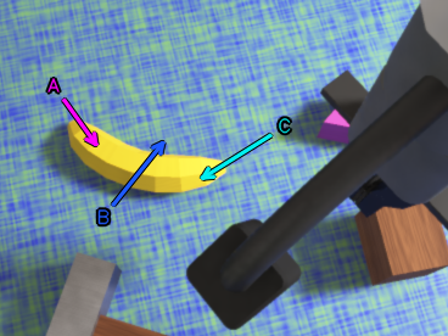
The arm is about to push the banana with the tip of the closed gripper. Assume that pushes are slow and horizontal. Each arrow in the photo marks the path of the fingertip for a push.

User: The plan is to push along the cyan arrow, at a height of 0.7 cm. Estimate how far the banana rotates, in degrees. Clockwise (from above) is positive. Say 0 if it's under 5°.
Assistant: 13
